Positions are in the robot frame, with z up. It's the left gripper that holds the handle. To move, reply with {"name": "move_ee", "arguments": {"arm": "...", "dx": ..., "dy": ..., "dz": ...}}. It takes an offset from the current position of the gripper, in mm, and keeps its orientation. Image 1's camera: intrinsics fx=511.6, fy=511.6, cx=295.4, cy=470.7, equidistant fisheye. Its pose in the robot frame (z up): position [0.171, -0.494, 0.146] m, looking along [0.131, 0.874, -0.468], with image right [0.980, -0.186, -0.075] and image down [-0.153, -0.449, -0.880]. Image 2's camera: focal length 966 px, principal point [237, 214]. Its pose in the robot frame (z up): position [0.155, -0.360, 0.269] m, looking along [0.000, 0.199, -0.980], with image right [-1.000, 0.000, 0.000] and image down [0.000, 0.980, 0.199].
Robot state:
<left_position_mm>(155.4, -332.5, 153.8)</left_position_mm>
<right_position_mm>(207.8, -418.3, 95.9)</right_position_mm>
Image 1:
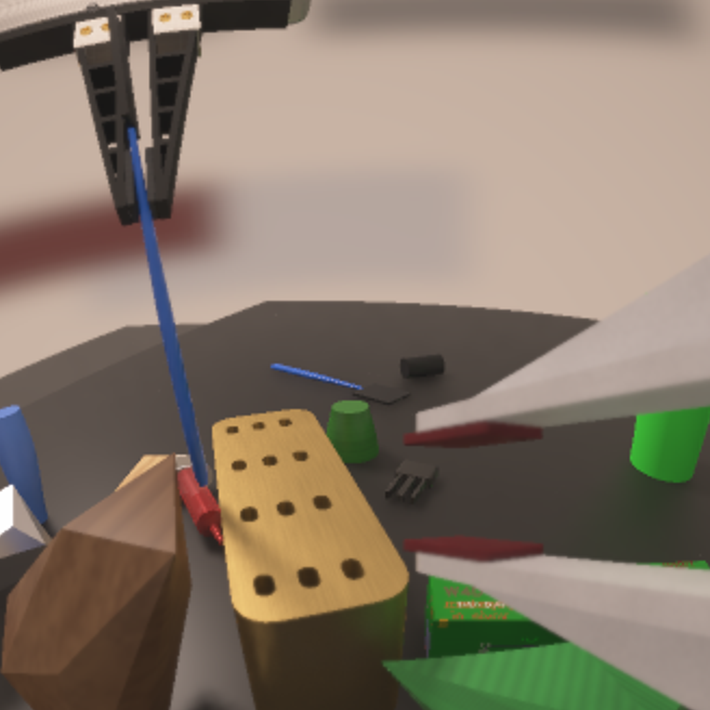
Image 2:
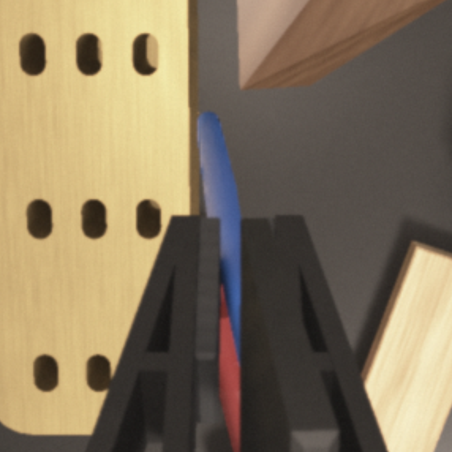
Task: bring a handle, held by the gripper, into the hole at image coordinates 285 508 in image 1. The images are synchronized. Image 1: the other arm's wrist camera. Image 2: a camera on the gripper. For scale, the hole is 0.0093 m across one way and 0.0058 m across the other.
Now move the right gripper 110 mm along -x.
{"name": "move_ee", "arguments": {"arm": "right", "dx": -110.0, "dy": 0.0, "dz": 0.0}}
